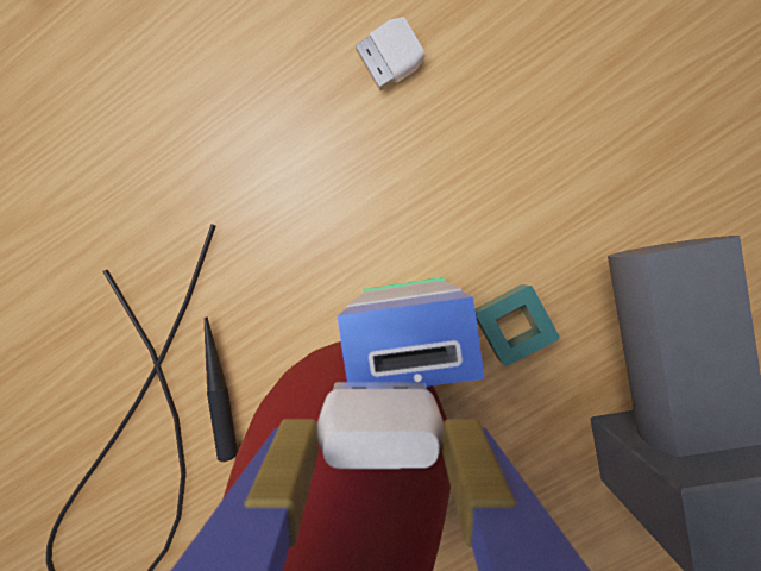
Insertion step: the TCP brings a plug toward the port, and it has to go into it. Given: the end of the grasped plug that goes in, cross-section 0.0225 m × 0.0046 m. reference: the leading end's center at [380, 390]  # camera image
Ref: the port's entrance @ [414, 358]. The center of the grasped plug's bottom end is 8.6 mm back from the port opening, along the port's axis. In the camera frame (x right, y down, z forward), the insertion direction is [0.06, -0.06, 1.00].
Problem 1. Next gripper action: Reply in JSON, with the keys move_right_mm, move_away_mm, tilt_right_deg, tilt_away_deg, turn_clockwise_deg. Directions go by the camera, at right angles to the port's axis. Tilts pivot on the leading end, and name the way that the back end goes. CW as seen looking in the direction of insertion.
{"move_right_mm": 8.7, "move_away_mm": -6.2, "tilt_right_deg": -4, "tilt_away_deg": -2, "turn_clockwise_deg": -9}

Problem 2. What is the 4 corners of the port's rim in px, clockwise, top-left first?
[372, 355], [455, 344], [458, 362], [374, 372]

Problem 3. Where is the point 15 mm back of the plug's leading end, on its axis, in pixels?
[380, 420]

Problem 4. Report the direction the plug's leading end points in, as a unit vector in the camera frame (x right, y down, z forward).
[-0.01, -0.11, 0.99]

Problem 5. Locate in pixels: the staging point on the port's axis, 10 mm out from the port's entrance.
[416, 370]

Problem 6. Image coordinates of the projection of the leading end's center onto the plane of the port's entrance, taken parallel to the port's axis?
[382, 379]
